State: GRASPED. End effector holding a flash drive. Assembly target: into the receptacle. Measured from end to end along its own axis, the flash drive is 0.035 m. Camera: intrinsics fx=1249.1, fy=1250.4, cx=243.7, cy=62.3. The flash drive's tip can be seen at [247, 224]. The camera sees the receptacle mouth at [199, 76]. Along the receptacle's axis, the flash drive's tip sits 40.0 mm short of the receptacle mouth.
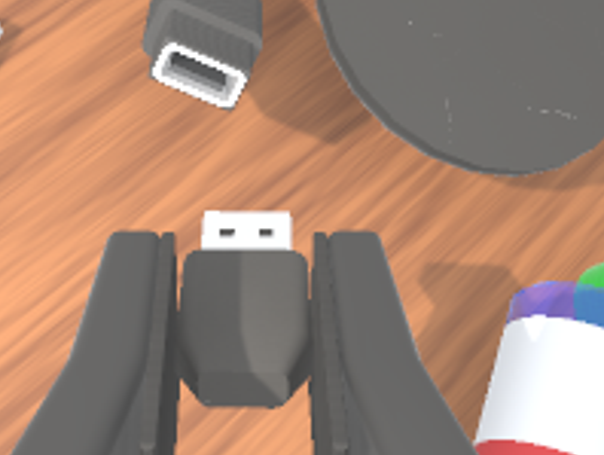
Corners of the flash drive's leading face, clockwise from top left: [204, 210], [290, 211], [289, 238], [204, 238]
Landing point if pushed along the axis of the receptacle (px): [248, 97]
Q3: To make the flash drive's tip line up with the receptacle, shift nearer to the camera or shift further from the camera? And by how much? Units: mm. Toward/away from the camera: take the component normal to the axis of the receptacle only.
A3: 3.5 mm nearer
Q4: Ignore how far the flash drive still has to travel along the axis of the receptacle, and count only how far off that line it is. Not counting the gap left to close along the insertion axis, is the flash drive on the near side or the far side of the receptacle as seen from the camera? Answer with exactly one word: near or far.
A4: far
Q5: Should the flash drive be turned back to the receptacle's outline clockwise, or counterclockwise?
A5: clockwise
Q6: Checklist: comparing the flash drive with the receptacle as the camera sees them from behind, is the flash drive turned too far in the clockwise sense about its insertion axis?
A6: No
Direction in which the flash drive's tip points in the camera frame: [0.02, -0.41, 0.91]
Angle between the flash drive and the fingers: 1.1°
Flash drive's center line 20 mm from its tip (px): [244, 309]
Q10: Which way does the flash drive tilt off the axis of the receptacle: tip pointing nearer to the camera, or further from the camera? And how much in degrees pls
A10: 0.3° further
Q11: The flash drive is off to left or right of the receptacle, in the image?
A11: Right
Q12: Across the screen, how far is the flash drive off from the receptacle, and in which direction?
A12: 8.3 mm to the right
